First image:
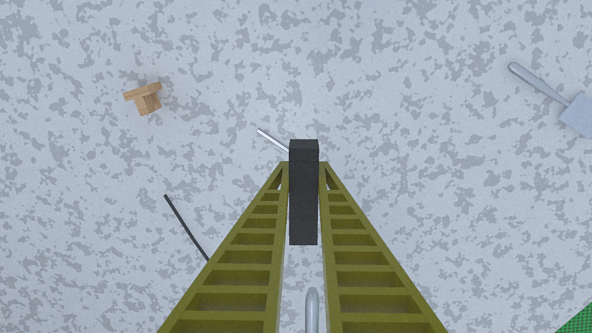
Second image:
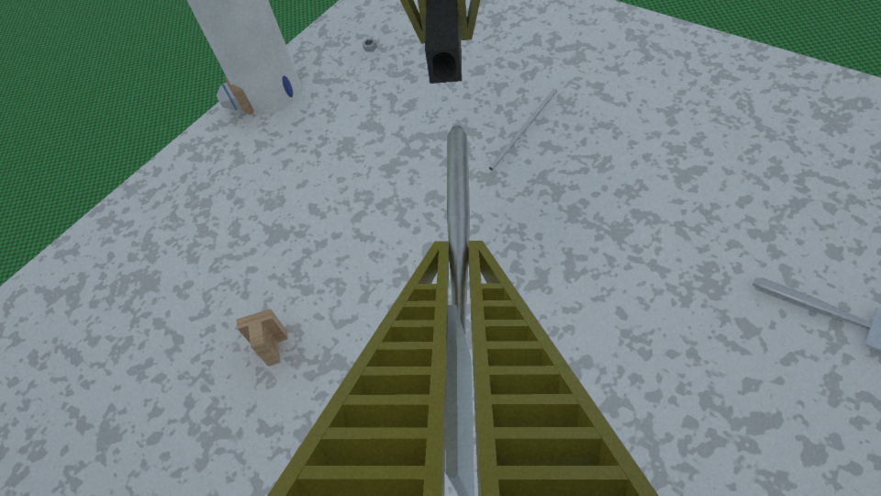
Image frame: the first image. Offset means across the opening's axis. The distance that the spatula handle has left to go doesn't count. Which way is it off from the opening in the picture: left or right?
Right

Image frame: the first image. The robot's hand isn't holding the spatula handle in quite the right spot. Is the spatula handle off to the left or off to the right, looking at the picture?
It's off to the right.

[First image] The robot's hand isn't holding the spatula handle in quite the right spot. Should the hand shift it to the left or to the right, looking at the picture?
It should shift it to the left.

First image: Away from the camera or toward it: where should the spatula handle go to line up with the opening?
Toward it
